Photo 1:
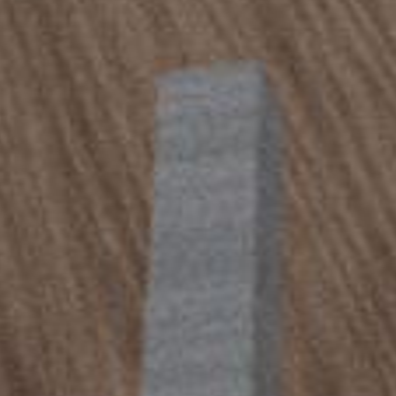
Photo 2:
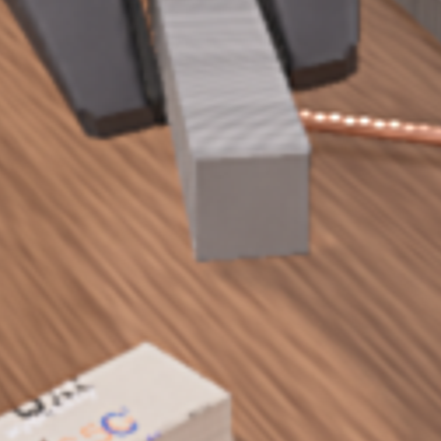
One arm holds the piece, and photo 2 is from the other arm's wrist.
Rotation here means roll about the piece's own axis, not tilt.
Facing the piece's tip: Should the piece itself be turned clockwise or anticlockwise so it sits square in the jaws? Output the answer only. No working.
Anticlockwise
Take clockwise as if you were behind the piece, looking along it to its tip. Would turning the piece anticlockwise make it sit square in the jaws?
No
